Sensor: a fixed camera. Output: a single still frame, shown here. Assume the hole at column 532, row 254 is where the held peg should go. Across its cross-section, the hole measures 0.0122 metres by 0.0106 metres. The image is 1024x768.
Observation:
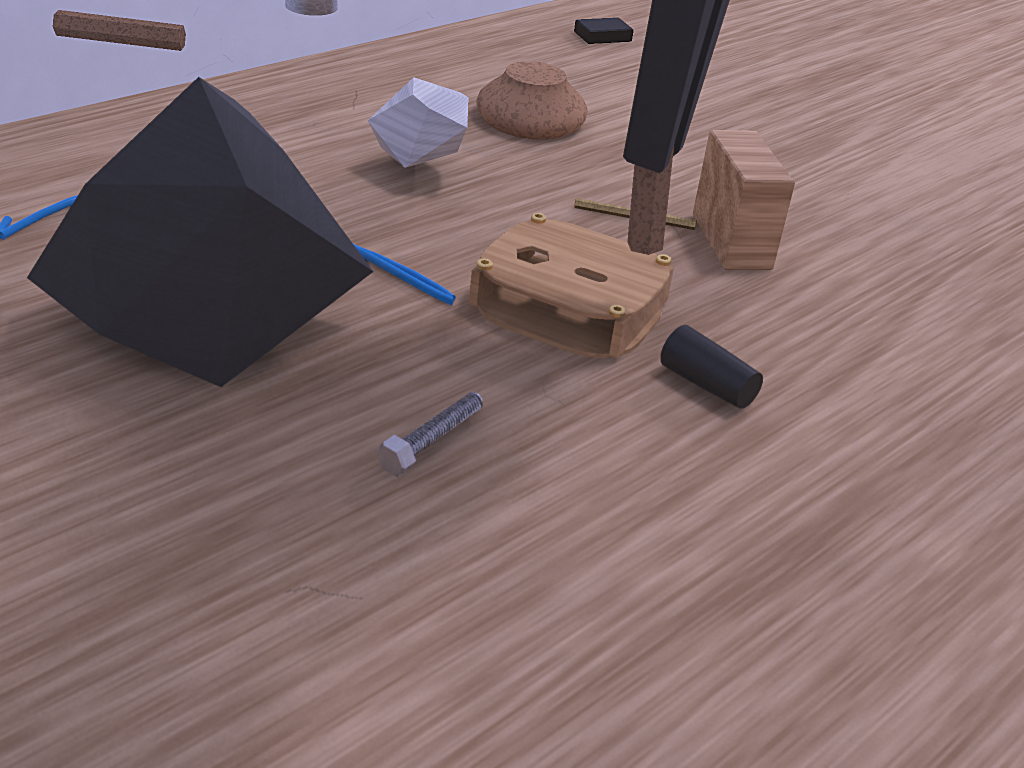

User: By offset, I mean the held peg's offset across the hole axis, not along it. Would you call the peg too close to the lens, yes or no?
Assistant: Yes

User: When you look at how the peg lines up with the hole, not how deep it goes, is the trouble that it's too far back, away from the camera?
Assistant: No

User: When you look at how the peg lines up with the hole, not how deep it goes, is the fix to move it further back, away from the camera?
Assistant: Yes

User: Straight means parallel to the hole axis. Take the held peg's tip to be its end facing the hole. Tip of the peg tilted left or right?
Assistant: Right

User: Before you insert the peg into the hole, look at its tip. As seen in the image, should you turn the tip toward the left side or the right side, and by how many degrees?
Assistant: The left side, 4.3 degrees

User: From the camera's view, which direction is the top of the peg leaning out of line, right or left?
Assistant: Left

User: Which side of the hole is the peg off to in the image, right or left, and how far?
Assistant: Right, 35.0 mm

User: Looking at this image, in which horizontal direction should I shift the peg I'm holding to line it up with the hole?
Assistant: To the left.
